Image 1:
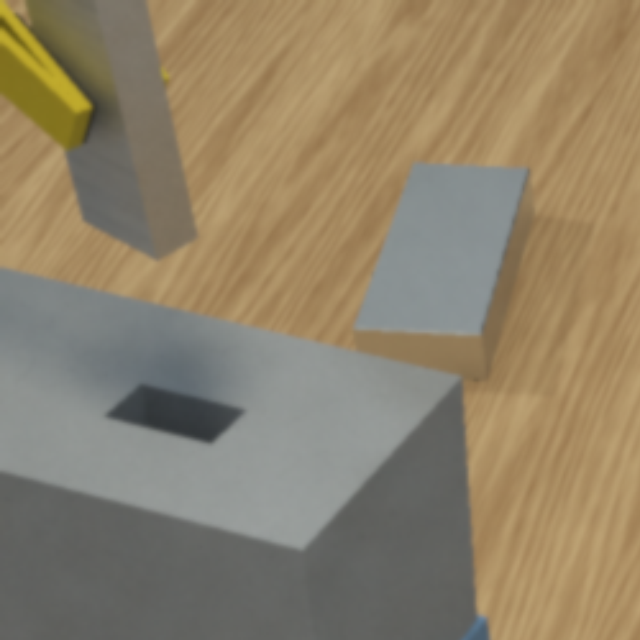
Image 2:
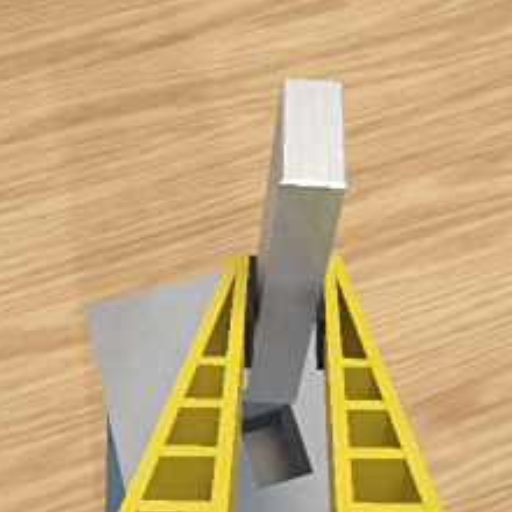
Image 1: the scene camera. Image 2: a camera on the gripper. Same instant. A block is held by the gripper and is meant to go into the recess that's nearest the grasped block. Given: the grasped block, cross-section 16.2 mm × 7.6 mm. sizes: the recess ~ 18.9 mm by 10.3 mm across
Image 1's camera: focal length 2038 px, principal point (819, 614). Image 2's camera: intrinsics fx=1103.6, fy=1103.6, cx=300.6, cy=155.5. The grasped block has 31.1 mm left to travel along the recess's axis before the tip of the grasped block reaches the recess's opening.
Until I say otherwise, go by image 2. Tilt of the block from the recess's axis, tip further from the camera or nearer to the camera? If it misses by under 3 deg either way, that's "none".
none
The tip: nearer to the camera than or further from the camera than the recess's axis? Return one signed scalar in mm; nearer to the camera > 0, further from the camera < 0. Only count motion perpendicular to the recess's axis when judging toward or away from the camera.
+1
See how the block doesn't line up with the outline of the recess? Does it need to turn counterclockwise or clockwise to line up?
counterclockwise
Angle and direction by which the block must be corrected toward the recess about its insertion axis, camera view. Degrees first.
18° counterclockwise
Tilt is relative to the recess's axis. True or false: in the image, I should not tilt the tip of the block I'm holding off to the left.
True
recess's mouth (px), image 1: (175, 413)
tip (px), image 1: (141, 231)
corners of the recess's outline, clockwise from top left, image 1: (102, 416), (141, 383), (247, 410), (211, 444)
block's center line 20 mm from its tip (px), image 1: (111, 107)
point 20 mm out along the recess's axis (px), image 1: (156, 299)
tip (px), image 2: (271, 356)
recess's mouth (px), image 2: (270, 432)
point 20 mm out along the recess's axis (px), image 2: (270, 383)
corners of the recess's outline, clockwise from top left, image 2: (228, 393), (282, 378), (313, 472), (257, 489)
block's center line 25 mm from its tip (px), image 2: (287, 270)
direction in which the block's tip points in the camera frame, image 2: [-0.11, 0.62, 0.78]
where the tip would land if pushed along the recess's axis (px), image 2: (271, 435)
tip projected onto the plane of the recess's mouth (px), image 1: (171, 412)
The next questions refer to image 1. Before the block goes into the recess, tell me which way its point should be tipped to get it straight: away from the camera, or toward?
Toward
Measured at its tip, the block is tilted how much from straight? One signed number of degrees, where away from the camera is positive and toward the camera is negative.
+4°
